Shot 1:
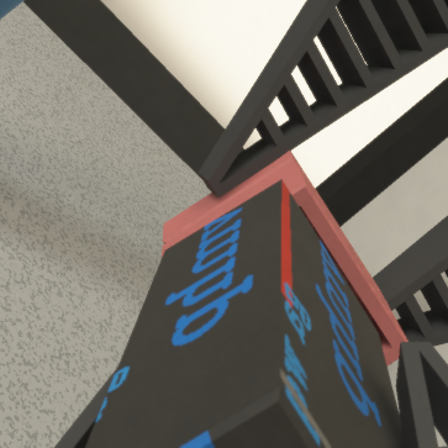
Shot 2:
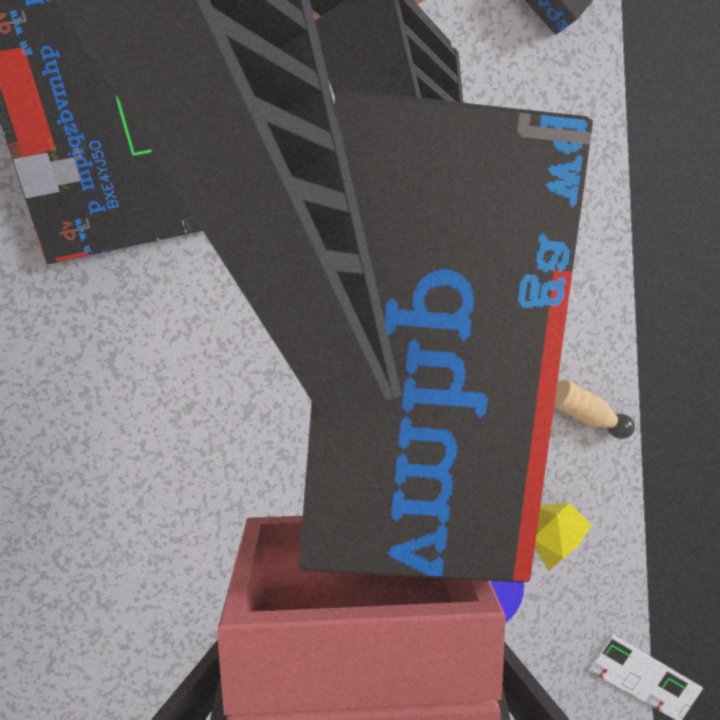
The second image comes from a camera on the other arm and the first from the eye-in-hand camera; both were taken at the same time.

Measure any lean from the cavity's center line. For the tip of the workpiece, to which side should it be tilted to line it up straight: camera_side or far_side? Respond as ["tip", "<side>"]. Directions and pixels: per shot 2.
["tip", "far_side"]

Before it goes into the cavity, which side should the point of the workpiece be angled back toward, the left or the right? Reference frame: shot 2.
It should be angled back toward the right.

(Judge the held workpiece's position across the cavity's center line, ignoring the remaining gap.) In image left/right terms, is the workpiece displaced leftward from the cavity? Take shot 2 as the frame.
No

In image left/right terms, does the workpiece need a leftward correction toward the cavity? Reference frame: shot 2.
Yes

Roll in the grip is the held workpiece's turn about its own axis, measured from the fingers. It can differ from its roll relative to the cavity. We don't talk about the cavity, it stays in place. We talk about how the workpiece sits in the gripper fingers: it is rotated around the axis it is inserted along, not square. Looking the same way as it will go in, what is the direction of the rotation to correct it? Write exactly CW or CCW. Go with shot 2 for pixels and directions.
CW
